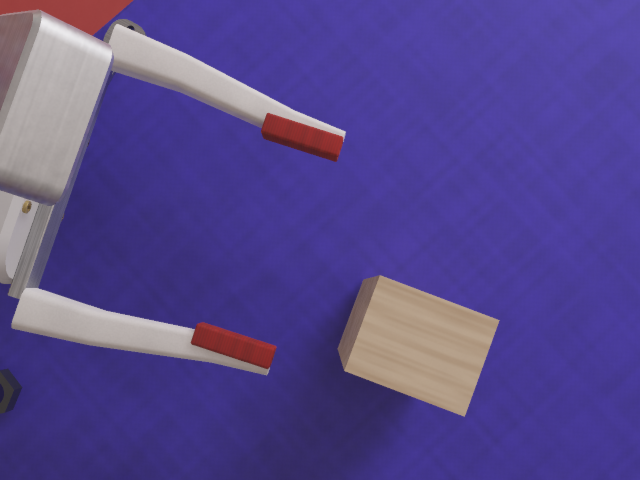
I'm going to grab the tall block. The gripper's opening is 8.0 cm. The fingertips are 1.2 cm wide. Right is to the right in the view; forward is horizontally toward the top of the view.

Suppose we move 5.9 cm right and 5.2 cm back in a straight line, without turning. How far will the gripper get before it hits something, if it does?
All the way
